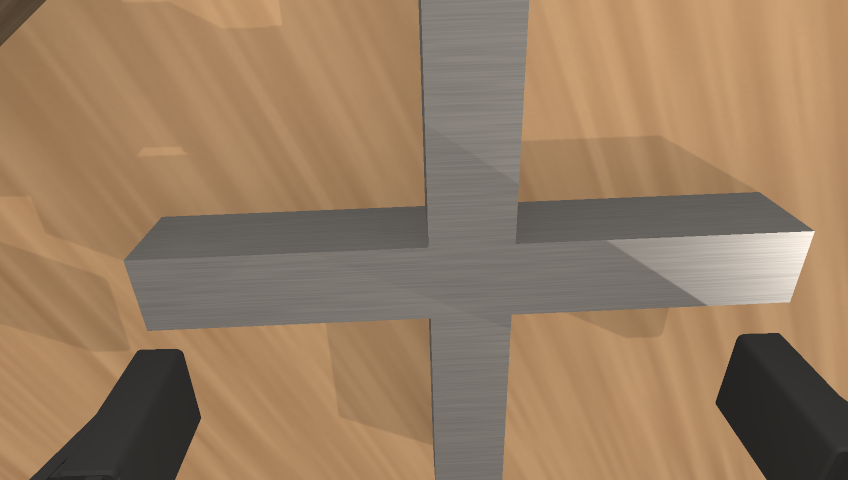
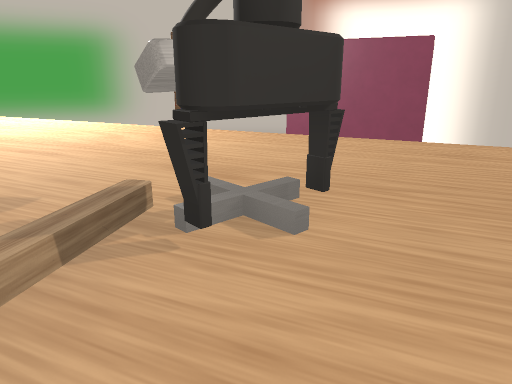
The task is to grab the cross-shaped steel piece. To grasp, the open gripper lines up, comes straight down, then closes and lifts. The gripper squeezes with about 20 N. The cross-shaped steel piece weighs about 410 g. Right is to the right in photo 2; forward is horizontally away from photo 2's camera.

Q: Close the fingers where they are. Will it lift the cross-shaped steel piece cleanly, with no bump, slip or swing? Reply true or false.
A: true
